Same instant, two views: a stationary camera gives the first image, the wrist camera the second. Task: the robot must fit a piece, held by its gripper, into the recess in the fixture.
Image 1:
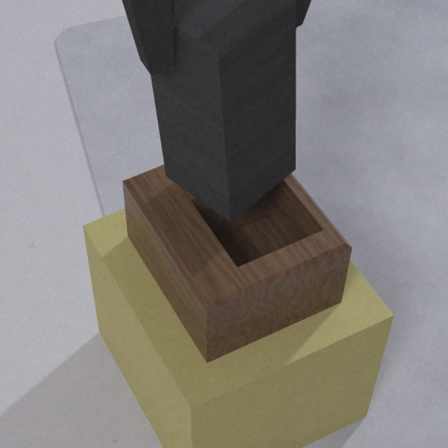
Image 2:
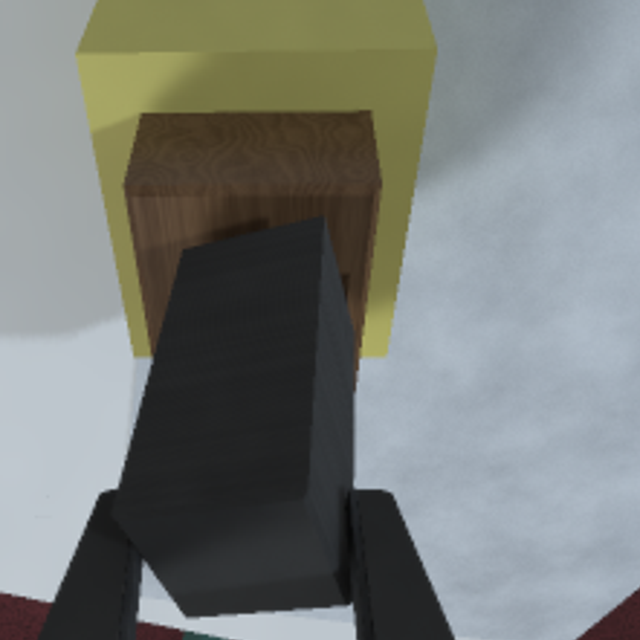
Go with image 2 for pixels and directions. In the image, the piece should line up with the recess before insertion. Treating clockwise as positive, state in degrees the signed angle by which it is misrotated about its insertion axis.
-17°
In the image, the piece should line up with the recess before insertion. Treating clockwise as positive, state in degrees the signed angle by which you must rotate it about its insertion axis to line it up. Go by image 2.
+17°
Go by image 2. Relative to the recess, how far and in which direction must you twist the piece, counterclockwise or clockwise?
Twist it 17° clockwise.
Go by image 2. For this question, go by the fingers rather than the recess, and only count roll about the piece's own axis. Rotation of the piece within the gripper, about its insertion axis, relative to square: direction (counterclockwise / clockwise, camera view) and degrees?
counterclockwise, 18°
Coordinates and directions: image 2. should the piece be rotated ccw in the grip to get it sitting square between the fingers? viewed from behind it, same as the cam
no
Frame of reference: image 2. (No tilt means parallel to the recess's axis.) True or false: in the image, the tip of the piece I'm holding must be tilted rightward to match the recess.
False
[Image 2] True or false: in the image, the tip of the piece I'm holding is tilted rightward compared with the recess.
True
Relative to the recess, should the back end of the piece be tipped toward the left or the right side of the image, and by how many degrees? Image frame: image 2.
Toward the right side, 4 degrees
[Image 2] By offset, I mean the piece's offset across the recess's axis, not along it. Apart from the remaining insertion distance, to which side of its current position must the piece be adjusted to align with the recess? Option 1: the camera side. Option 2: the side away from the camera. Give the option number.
2
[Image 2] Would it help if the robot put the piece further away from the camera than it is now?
Yes
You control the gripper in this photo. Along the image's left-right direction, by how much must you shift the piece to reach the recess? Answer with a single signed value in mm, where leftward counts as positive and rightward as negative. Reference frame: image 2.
-1 mm
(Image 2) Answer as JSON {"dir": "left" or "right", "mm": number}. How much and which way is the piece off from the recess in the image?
{"dir": "left", "mm": 1}
